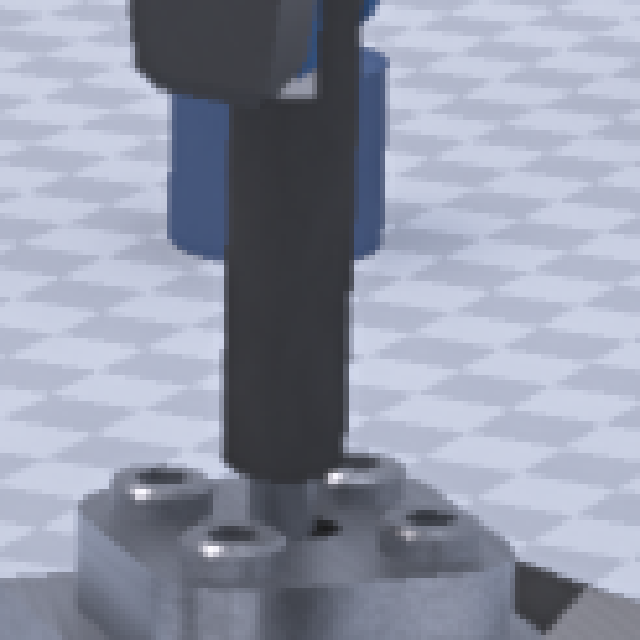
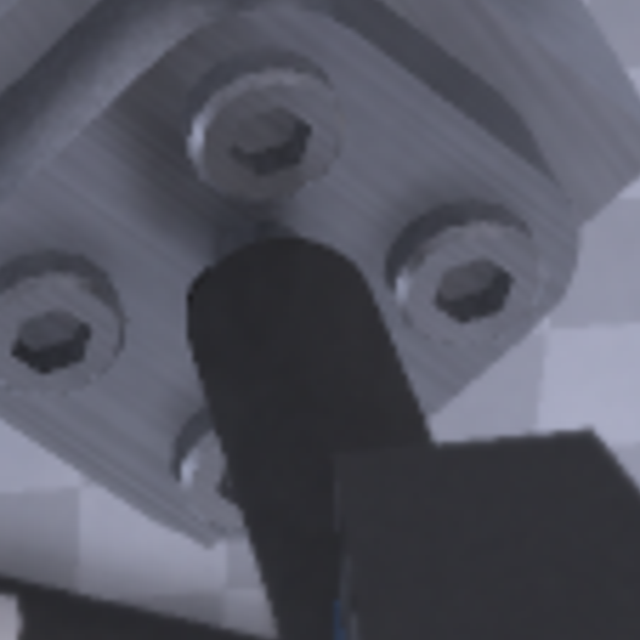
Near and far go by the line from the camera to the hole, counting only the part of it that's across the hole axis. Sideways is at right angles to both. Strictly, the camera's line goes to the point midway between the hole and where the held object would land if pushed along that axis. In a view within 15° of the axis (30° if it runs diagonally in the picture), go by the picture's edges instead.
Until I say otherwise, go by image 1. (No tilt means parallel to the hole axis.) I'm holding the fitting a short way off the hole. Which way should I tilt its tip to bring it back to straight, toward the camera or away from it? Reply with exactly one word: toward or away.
toward

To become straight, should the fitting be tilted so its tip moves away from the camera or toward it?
It should be tilted so its tip moves toward the camera.

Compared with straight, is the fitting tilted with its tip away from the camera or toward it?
It's tilted with its tip away from the camera.

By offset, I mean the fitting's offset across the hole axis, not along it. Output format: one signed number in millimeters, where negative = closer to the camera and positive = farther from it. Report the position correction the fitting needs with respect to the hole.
2

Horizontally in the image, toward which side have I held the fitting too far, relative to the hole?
The left.
